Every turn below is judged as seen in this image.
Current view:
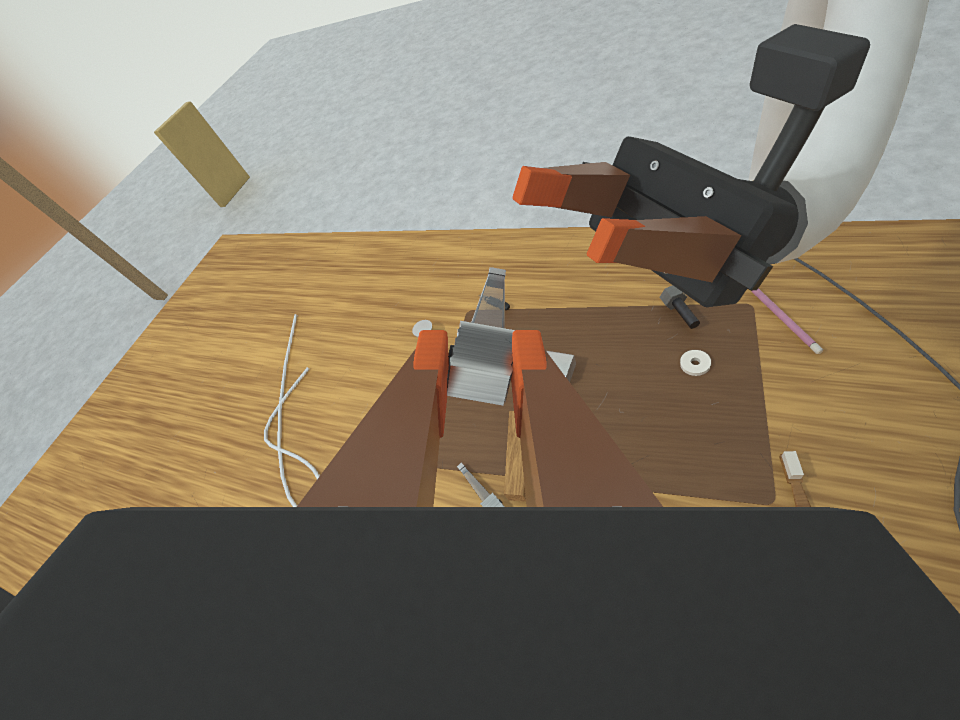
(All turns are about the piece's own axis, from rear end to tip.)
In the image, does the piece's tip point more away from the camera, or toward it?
Away

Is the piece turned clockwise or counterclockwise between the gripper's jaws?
Clockwise
